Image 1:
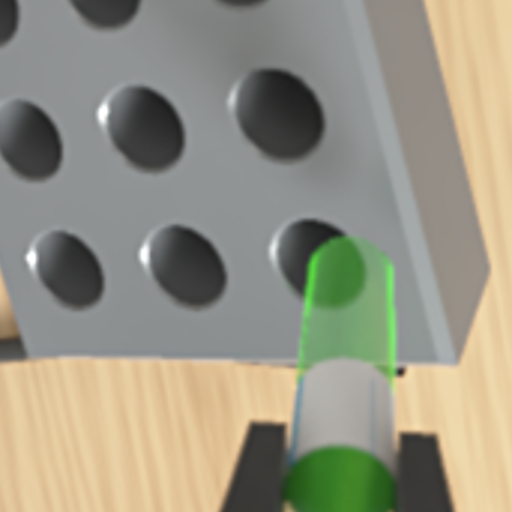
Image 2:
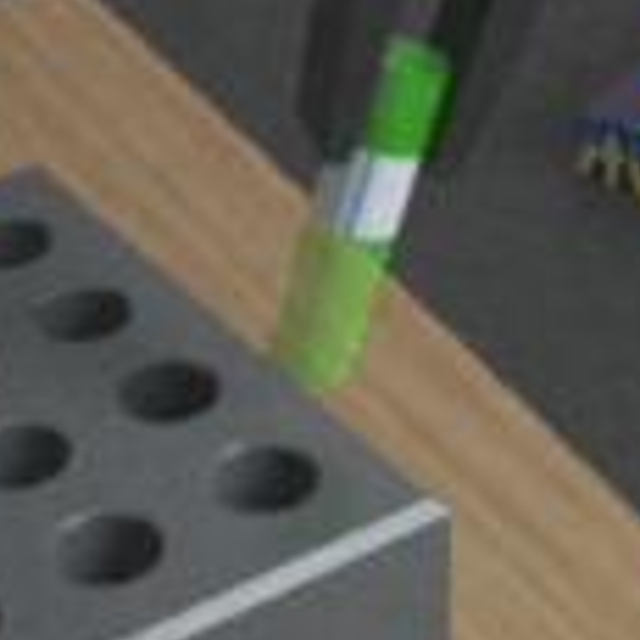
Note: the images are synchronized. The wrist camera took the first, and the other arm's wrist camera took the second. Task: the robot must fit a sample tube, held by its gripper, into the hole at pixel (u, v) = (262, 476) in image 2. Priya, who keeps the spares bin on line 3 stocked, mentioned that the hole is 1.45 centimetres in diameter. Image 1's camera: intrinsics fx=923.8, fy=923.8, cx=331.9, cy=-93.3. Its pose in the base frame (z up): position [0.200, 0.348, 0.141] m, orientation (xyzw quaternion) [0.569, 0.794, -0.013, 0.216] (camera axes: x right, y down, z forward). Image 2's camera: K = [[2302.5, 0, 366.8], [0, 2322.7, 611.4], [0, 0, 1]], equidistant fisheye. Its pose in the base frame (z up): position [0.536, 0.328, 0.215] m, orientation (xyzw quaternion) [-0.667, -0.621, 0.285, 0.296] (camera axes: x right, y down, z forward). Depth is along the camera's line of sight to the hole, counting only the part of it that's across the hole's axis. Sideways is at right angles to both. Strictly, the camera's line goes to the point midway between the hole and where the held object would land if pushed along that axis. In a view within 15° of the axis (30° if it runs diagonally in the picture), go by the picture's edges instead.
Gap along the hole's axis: 10.2 mm

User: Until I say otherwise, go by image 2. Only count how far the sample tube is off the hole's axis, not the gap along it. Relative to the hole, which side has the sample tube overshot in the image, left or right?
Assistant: Right

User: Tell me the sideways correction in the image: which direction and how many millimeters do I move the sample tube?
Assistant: Left, 6.2 mm
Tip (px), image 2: x=304, y=366
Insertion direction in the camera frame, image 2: [0.01, 0.75, 0.66]
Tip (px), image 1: x=351, y=268
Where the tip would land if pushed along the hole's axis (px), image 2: x=306, y=427
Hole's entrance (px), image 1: x=318, y=264
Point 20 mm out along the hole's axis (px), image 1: x=261, y=351
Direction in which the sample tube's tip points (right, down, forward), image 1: [0.05, -0.26, 0.96]

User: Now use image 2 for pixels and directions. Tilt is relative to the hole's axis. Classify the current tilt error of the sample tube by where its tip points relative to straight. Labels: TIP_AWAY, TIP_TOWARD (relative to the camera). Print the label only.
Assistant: TIP_TOWARD

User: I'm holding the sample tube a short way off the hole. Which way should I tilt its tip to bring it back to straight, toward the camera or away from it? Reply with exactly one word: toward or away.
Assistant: away
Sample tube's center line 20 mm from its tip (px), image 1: x=345, y=379
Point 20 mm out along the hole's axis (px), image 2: x=256, y=352
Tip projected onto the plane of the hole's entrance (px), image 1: x=374, y=228

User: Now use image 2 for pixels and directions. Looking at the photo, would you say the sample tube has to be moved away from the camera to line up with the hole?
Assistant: No

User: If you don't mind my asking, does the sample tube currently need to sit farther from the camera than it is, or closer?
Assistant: closer

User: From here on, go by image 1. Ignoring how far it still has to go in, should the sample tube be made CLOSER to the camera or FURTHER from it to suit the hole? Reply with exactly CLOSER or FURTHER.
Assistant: FURTHER
